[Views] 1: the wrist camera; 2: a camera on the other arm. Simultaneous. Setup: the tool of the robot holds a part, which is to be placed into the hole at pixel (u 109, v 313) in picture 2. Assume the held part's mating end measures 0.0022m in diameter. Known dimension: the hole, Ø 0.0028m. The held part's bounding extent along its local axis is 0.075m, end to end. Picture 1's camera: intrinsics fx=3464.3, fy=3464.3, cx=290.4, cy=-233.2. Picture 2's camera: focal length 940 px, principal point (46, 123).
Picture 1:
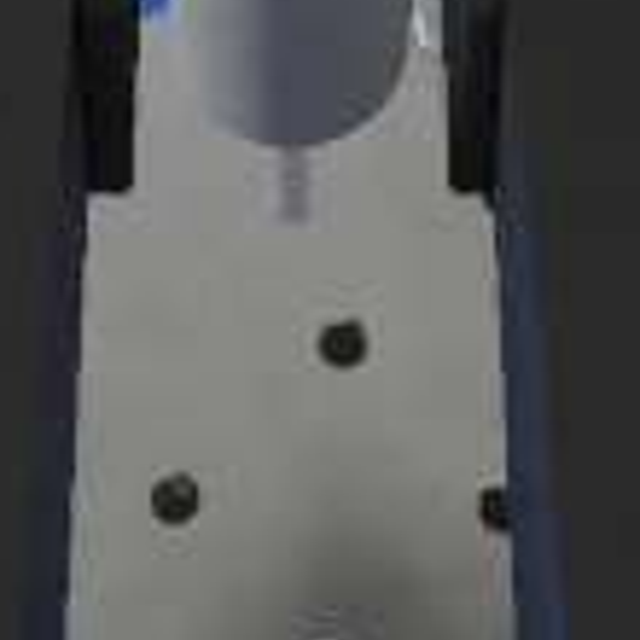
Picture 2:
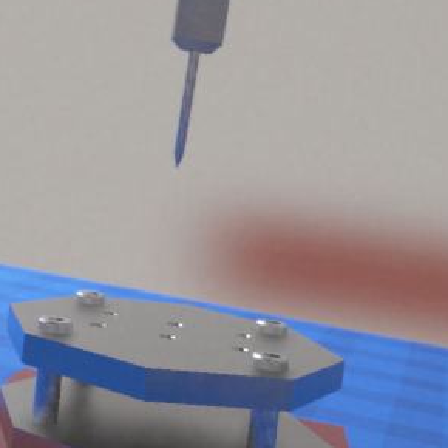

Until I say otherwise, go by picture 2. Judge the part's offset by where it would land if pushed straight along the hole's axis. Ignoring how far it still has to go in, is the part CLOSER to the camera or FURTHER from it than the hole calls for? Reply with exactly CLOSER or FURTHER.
CLOSER
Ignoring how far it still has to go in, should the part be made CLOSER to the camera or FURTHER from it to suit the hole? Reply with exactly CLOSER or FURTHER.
FURTHER
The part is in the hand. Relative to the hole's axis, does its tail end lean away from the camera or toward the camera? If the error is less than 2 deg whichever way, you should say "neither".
neither
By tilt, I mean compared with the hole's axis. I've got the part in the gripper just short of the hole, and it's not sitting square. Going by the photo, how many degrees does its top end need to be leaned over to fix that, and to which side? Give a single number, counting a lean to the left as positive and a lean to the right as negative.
2.2°
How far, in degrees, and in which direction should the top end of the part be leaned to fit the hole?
2.2° to the left
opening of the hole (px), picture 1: (175, 497)
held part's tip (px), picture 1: (290, 225)
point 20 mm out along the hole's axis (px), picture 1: (150, 414)
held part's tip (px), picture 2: (176, 168)
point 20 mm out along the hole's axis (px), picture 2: (120, 221)
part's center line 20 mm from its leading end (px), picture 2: (191, 75)
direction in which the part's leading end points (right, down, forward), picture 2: [-0.15, 0.99, 0.02]
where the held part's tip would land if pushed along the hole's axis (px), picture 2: (158, 322)
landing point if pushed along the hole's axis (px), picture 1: (311, 387)
